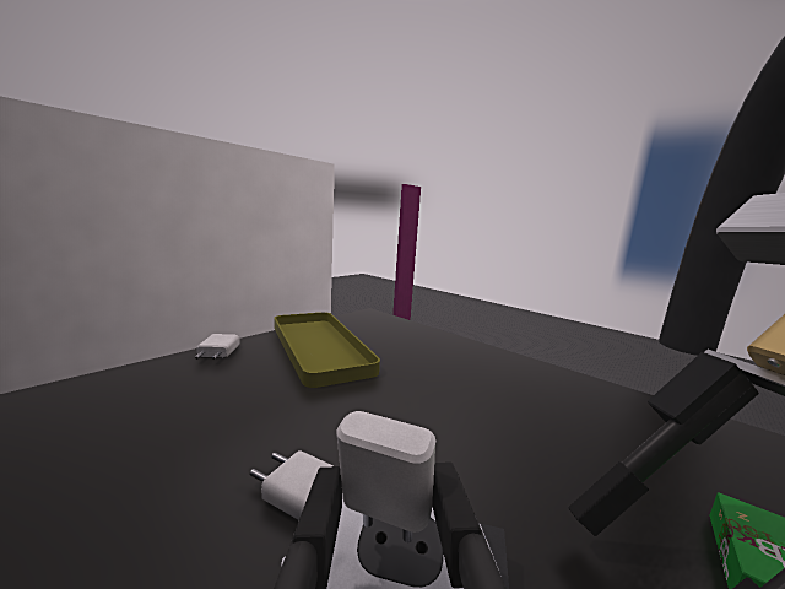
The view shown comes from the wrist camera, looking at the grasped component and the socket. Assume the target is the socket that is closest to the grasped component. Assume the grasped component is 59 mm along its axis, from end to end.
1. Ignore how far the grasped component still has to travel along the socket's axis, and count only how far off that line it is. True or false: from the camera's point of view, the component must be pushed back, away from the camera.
True
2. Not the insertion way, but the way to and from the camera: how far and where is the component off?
1 mm too close to the camera
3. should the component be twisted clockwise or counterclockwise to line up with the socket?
counterclockwise
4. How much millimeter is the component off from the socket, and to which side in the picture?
6 mm to the left
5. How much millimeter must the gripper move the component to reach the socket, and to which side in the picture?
6 mm to the right
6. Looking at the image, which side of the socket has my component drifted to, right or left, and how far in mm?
Left, 6 mm
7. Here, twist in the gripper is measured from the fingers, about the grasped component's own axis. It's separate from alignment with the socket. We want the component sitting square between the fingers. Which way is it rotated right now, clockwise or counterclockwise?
Right now it's rotated clockwise, by 23°.
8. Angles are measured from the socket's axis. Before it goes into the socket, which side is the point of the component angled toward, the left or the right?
It's angled toward the right.
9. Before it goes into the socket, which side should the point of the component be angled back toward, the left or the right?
It should be angled back toward the left.
